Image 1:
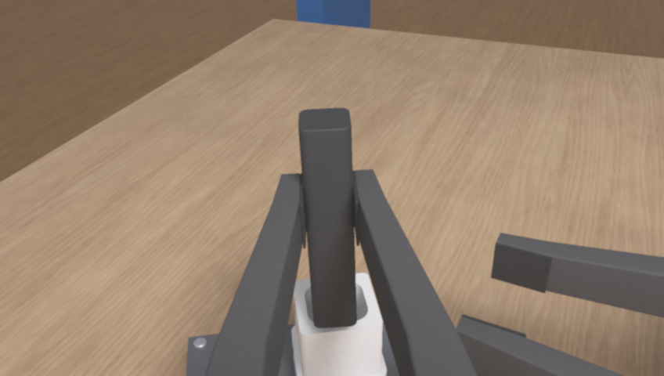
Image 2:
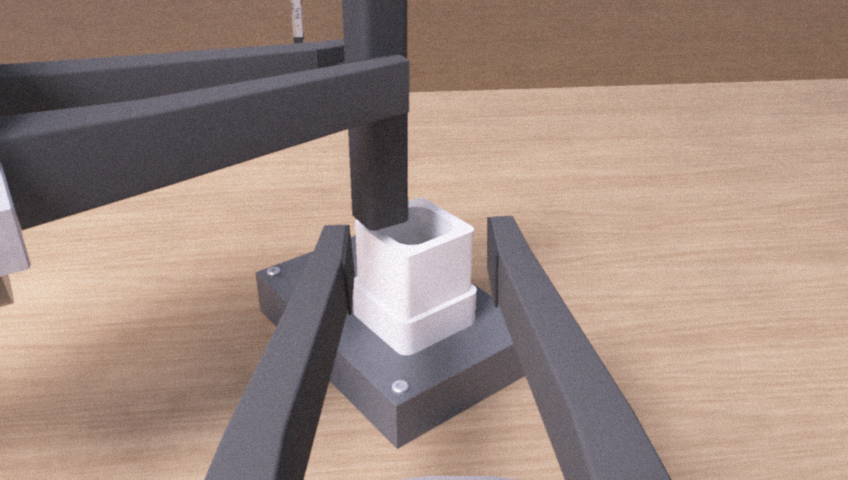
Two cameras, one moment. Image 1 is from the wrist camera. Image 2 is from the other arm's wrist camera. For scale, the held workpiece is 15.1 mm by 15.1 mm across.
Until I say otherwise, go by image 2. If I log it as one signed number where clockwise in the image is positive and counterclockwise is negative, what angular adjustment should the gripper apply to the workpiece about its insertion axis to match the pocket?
-7°

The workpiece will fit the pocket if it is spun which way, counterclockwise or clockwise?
counterclockwise

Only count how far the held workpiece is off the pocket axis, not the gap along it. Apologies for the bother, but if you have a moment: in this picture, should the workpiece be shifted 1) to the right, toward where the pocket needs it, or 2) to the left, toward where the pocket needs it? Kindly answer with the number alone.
1

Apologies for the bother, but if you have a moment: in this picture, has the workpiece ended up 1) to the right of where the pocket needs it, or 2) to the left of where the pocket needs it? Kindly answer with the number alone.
2

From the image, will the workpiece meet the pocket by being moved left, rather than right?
No

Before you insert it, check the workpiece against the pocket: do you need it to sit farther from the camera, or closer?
Farther
